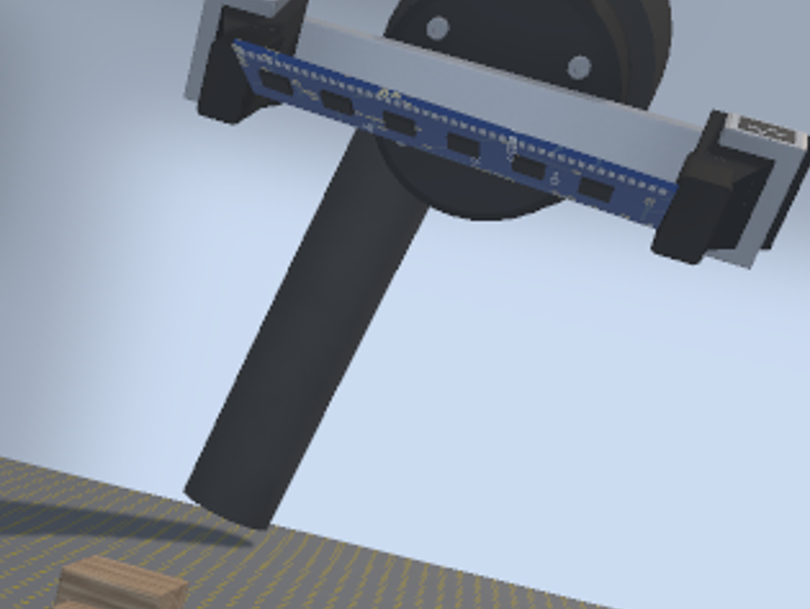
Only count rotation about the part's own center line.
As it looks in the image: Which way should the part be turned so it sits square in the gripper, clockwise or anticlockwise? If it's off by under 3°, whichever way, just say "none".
none
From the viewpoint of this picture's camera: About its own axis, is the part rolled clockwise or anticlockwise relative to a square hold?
clockwise
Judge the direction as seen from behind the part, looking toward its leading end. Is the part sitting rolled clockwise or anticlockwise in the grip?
anticlockwise
